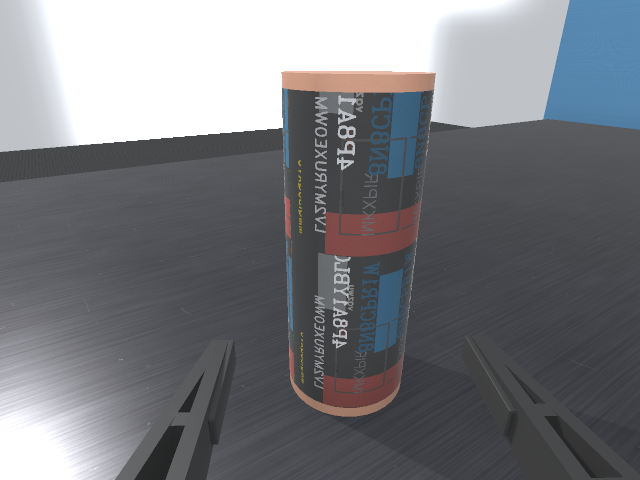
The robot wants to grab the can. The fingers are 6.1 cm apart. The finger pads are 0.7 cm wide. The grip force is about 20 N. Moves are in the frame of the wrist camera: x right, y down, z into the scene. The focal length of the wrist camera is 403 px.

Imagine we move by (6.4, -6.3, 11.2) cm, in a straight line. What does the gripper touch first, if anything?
The can
